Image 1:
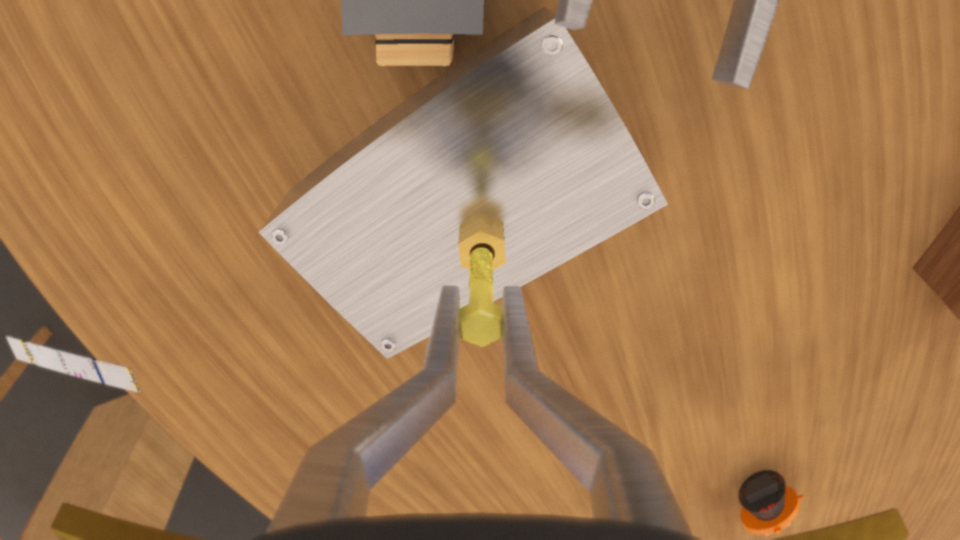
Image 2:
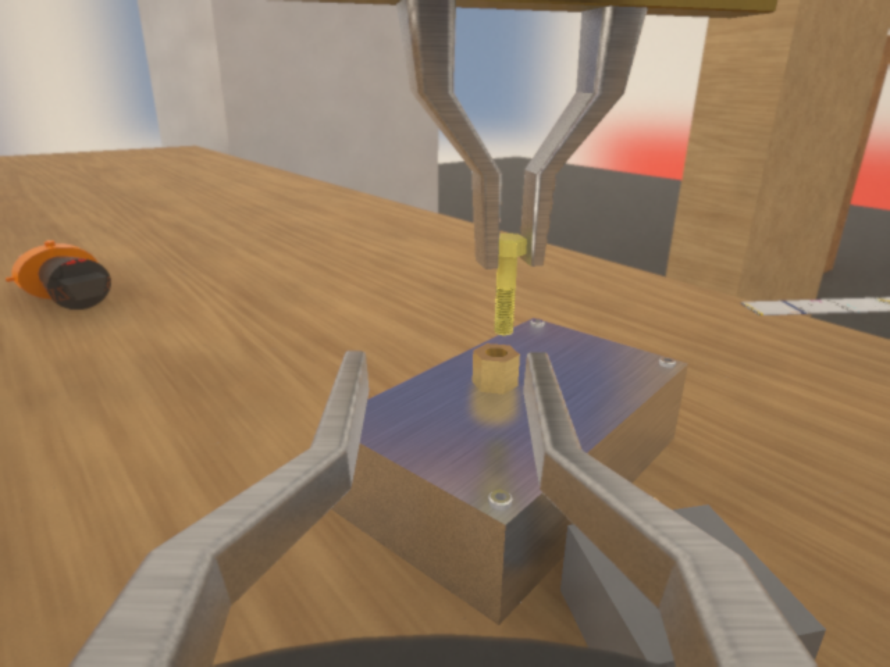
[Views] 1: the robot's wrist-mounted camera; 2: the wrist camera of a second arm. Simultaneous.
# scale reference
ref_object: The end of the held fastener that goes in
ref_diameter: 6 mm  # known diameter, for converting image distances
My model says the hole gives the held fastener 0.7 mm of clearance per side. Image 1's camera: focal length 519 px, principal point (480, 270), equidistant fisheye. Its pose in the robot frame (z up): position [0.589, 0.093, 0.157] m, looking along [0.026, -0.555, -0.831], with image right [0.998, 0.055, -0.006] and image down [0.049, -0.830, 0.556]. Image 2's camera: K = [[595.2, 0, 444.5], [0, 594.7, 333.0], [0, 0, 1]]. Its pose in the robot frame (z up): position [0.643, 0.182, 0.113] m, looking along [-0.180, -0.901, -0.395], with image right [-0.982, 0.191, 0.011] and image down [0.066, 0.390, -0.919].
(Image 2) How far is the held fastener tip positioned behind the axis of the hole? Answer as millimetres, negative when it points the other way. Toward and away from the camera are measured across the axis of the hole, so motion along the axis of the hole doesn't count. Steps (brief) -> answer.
Image 2: leading end at (503, 331), hole at (496, 352)
Image 1: leading end at (481, 257), hole at (482, 253)
Let g be the gap along the axis, d the offset away from image 2's camera, and s the offset to the right in image 2
s ≈ 1.9 mm
In image 2 it looks 6.5 mm out along the axis: 0.91 g + 0.42 d = 6.5
In image 1 it looks 0.8 mm out along the axis: 0.53 g + 0.8 d - 0.29 s = 0.8
Solving: g = 9.2 mm, d = -4.4 mm
Answer: -4.4
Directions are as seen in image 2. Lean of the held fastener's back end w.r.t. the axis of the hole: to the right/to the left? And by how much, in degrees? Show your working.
Leading end at (503, 331)
20 mm back along its center line: (506, 269)
If it were straight, that would be at (506, 269)
The difference has a component of 0.0 px to the right
At about 3.41 px/mm, that's 0.0 / 3.41 = 0.0 mm
Its back end leans asin(0.0 / 20) = 0° that way
Answer: 0 deg
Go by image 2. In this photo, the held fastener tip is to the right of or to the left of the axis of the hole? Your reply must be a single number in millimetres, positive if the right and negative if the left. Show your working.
Leading end at (503, 331), hole at (496, 352)
Gap along the axis ≈ 9.2 mm
Pushed straight in, it lands at (502, 358)
Its miss has a component of 5.9 px to the right
Scale that way ≈ 3.16 px/mm
Offset = 5.9 / 3.16 = 1.9 mm
Answer: +1.9
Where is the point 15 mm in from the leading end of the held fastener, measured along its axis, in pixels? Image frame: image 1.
(481, 290)
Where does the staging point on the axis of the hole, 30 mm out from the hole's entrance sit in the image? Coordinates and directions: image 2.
(500, 262)
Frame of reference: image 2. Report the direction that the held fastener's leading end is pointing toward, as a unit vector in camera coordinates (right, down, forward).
[-0.01, 0.92, 0.40]
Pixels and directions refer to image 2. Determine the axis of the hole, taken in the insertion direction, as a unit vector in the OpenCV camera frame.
[-0.01, 0.92, 0.39]
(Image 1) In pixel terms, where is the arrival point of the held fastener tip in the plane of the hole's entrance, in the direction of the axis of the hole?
(481, 239)
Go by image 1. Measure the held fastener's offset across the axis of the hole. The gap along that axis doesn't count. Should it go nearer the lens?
No
